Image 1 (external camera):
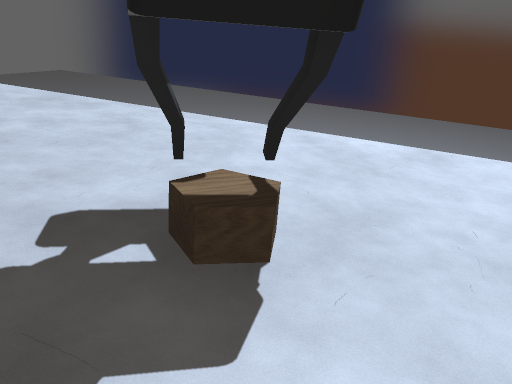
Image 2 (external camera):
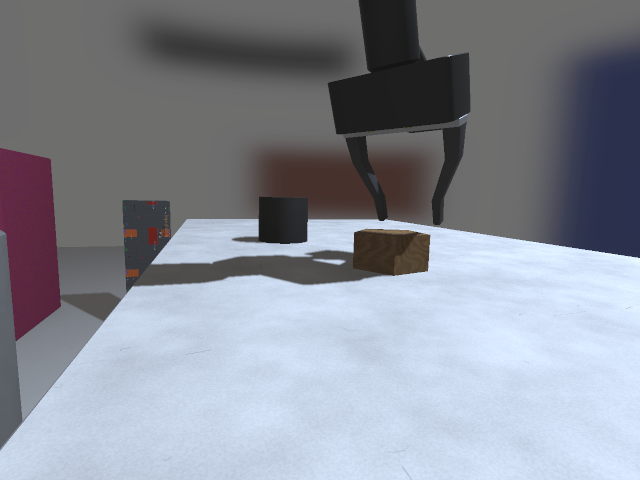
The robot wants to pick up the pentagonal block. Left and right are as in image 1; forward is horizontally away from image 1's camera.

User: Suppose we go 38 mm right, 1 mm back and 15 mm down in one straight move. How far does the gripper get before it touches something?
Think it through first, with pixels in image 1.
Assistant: Path of the gripper's tip: [224, 155] to [284, 183]
Height above the table: 41 mm to 25 mm
After 21 mm, a finger hits the pentagonal block at [206, 173].
Answer: About 21 mm
